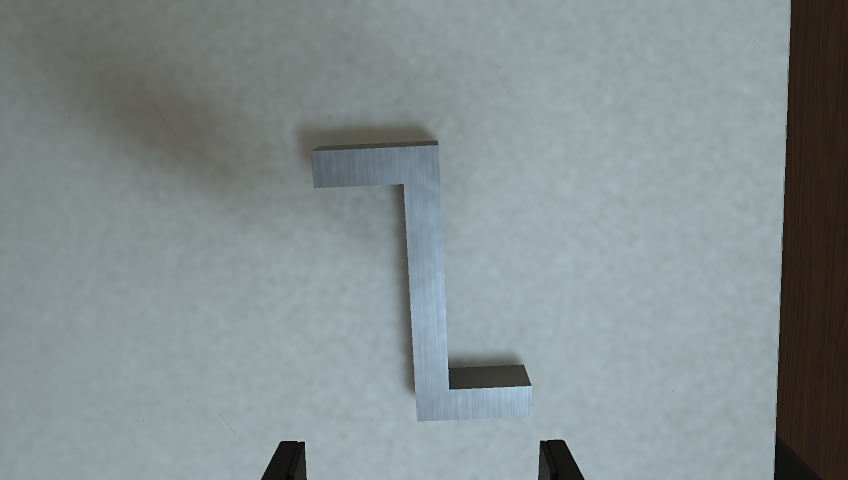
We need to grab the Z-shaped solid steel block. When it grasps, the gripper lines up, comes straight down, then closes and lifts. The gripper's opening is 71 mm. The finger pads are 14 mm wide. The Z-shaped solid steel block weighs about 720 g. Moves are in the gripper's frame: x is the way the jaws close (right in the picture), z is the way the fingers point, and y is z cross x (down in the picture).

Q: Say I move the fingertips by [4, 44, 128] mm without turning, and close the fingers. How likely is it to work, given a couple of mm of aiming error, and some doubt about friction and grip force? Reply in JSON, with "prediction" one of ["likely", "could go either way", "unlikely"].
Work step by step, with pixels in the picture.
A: Open fingertips: [362, 390] and [498, 390]
Their height above the table: 13 mm
Way in: a finger hits the Z-shaped solid steel block at [501, 388].
Answer: {"prediction": "unlikely"}
